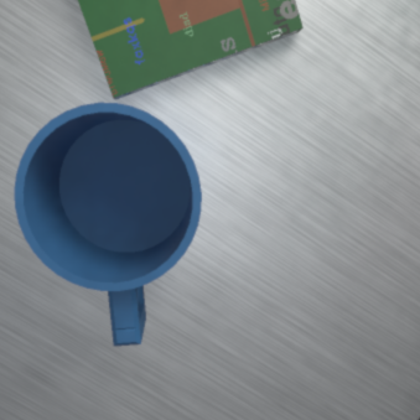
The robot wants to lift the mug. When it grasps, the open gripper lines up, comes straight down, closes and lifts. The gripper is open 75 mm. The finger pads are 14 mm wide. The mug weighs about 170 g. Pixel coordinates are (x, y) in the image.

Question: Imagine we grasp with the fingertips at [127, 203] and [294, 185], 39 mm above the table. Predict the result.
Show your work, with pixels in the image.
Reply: Way in: clear.
The fingers overlap it by 38 mm from their tips.
Width at the pads: 5 mm
Once gripped, the pads press on it head-on.
Weight: about 170 g
Center of mass: [120, 205], 34 mm horizontally from the middle of where it's gripped
The pads can hold that.
Answer: It's held firmly, and lifts cleanly.
